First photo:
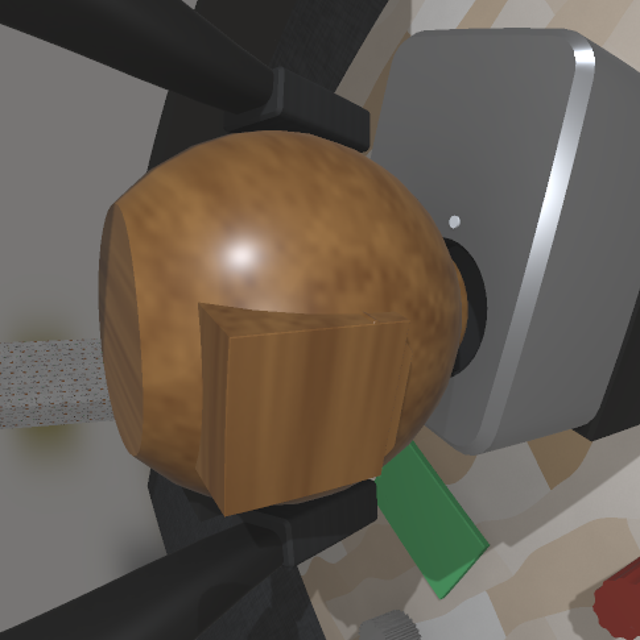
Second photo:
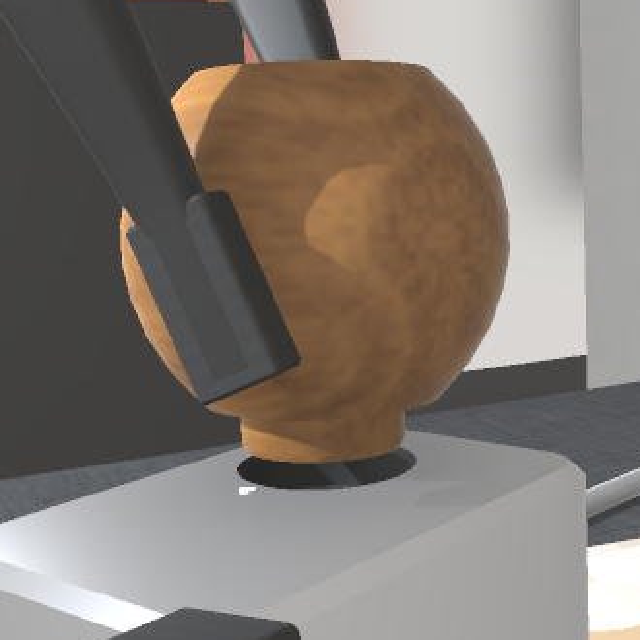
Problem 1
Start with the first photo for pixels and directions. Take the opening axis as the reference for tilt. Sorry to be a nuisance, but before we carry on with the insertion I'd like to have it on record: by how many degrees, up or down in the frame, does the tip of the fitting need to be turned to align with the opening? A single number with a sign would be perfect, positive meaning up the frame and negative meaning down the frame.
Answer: -3°
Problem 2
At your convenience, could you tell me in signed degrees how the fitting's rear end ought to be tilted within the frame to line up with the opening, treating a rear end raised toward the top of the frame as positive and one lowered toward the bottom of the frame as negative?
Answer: +3°
